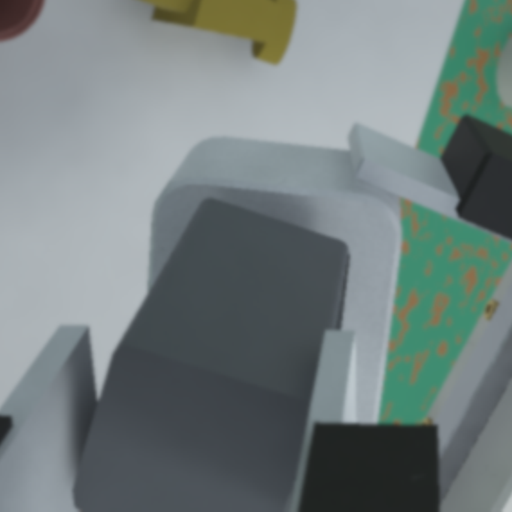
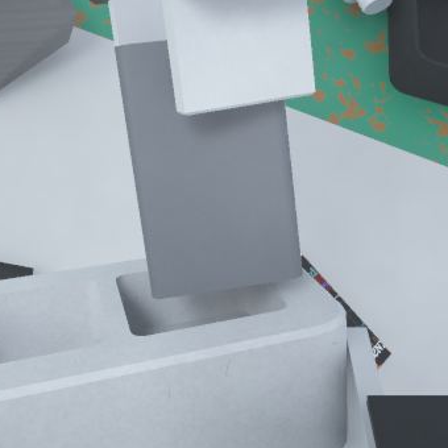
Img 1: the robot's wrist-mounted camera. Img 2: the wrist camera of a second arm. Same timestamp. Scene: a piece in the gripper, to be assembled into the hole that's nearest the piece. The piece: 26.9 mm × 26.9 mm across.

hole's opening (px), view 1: (267, 307)
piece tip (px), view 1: (255, 284)
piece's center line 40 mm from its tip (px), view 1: (198, 440)
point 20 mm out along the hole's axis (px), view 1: (251, 368)
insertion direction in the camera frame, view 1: [-0.02, -0.24, 0.97]
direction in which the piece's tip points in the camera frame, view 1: [0.03, -0.29, 0.96]
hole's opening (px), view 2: (196, 290)
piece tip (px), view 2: (224, 261)
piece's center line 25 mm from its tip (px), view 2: (208, 135)
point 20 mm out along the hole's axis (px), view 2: (190, 188)
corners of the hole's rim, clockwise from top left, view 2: (114, 275), (244, 255), (290, 308), (132, 338)
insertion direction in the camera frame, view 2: [0.03, 0.98, 0.20]
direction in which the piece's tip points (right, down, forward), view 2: [0.11, 0.98, 0.18]
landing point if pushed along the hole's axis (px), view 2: (225, 281)
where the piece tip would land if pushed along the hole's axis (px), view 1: (258, 274)
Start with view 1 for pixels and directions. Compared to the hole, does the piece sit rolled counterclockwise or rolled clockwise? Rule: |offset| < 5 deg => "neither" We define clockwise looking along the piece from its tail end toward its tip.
clockwise
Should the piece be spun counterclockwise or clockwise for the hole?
Counterclockwise
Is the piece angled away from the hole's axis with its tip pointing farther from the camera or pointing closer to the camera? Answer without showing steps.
closer
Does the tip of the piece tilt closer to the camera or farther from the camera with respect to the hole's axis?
closer
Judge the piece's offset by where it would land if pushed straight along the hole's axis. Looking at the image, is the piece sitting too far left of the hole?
Yes
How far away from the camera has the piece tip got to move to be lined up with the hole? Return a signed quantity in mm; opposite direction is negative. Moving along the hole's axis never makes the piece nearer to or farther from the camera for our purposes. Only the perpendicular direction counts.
5.9
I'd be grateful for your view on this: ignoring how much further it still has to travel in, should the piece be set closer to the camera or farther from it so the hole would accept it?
farther
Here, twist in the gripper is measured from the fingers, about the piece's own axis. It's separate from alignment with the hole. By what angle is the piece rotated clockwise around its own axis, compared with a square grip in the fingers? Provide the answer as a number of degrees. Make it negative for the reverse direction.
19
